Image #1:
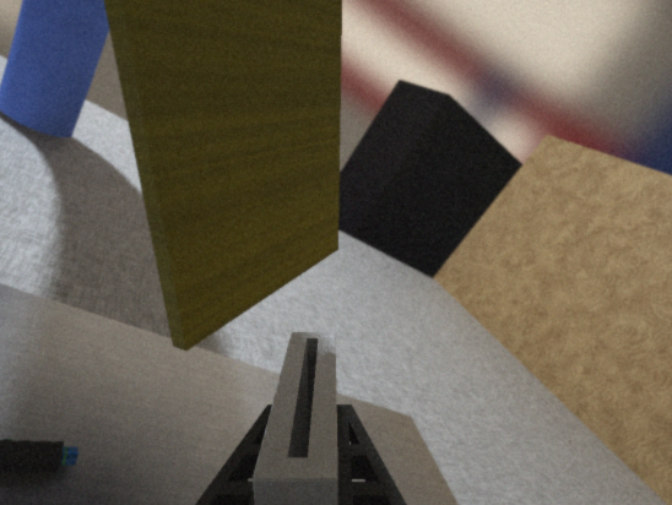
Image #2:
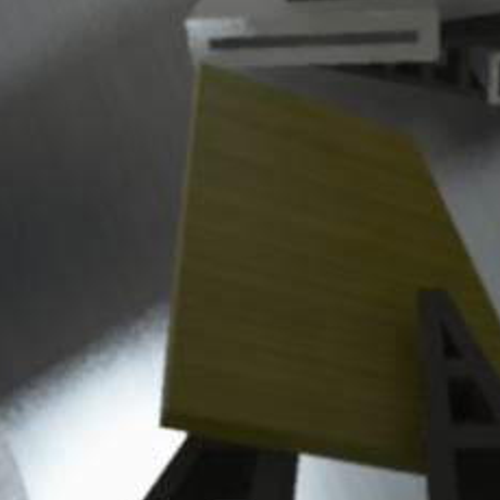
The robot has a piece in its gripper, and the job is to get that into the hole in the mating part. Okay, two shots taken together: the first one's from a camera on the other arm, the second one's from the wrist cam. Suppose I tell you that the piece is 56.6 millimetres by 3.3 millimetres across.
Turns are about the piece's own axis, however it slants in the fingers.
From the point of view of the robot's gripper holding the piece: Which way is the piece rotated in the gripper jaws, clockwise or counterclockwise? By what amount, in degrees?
Clockwise, 29°

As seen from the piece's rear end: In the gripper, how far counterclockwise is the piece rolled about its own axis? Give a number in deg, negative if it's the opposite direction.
-29

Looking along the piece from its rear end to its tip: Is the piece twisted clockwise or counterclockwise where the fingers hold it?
Clockwise

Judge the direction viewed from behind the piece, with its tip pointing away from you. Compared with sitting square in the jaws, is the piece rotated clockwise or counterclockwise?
Clockwise
